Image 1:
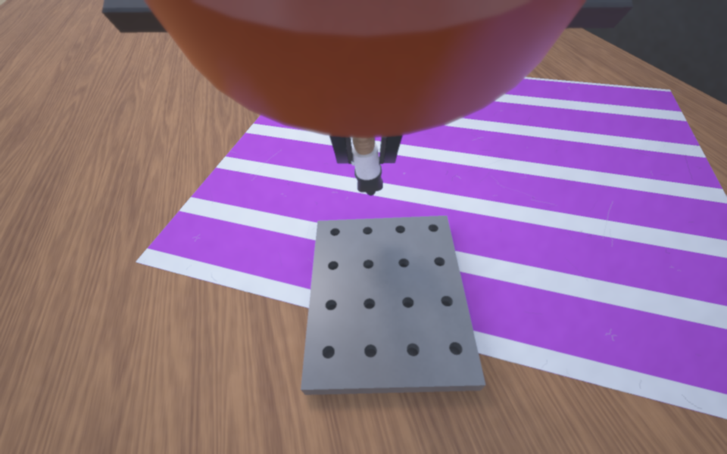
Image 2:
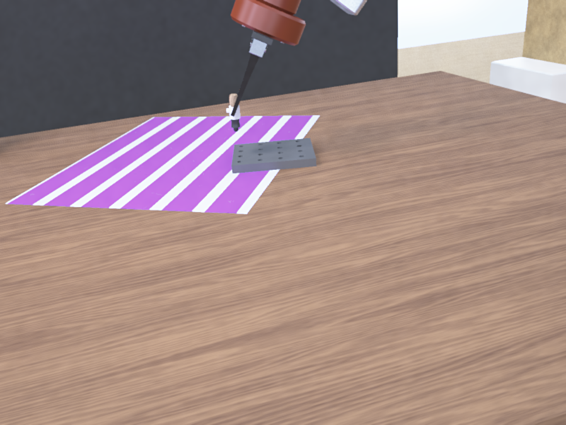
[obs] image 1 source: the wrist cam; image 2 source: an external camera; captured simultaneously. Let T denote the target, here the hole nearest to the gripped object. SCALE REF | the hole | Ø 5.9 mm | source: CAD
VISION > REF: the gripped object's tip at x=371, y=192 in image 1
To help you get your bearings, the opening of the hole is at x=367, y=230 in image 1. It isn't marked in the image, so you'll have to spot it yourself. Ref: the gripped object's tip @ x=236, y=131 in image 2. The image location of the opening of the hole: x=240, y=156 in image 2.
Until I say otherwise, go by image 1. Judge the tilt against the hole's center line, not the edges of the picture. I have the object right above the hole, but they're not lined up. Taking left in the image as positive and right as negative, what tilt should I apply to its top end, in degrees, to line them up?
-4°
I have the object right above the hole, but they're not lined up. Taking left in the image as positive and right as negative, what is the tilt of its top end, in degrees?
4°
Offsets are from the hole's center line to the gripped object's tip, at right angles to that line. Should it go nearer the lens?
Yes
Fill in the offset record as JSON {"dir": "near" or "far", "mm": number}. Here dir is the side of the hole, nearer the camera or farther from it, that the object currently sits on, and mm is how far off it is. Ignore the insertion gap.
{"dir": "far", "mm": 2}
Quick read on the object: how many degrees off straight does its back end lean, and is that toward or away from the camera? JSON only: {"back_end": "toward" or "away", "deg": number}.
{"back_end": "toward", "deg": 3}
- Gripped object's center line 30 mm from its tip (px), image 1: x=364, y=148
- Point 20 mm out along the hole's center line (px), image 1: x=366, y=208
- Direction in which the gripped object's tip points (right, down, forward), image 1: [0.11, 0.59, 0.80]
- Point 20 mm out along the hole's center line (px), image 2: x=238, y=139
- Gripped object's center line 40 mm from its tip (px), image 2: x=233, y=97
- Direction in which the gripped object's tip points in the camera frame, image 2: [0.03, 0.88, 0.48]
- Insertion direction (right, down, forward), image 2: [0.08, 0.91, 0.42]
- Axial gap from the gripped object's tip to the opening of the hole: 30 mm
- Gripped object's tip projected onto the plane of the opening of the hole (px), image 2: x=238, y=155
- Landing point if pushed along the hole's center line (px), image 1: x=372, y=228
